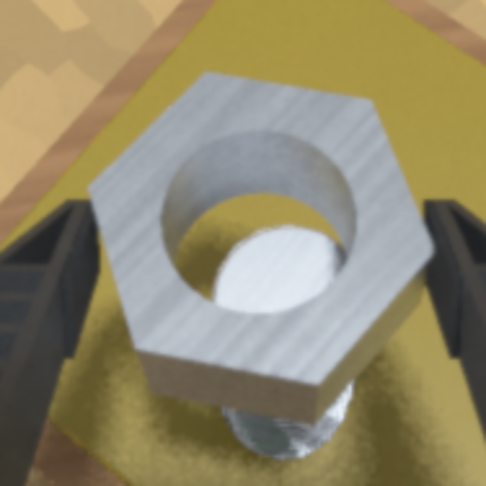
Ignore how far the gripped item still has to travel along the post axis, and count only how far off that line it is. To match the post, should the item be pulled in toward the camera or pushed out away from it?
Pulled in
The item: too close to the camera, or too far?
Too far
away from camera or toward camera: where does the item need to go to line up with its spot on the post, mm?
toward camera, 1.6 mm
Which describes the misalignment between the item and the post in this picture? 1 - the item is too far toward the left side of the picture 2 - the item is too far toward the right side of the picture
1
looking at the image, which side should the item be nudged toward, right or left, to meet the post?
right
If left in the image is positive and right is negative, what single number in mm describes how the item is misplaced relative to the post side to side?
+4.5 mm
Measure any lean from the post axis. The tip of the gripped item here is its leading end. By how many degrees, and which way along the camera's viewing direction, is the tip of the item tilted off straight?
3° toward the camera
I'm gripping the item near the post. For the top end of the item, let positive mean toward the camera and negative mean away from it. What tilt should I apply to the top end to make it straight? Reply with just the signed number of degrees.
3
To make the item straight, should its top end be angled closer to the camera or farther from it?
It should be angled closer to the camera.
